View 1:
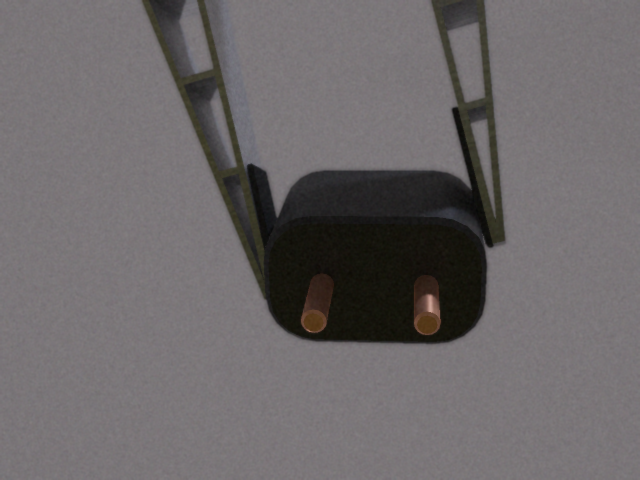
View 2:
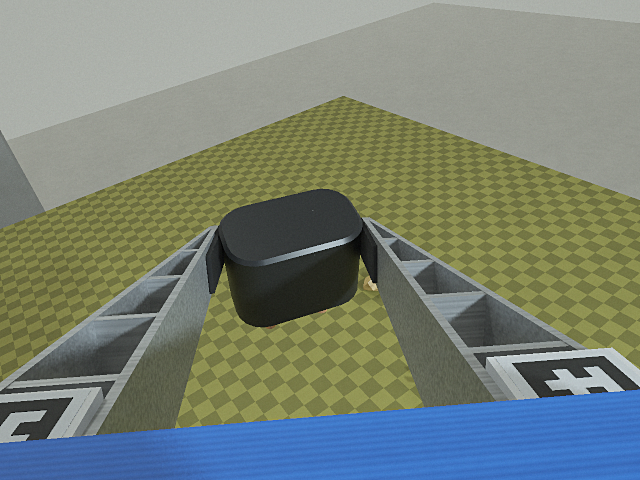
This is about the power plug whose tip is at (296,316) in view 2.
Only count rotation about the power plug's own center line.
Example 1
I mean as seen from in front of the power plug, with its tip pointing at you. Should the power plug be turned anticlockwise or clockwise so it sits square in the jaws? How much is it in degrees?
16 degrees anticlockwise
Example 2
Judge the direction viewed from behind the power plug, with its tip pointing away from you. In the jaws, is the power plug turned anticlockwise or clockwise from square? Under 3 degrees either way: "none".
anticlockwise
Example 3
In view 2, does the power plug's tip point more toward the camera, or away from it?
away
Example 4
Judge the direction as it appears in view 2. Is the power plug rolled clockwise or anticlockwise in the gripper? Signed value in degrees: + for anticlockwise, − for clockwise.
16
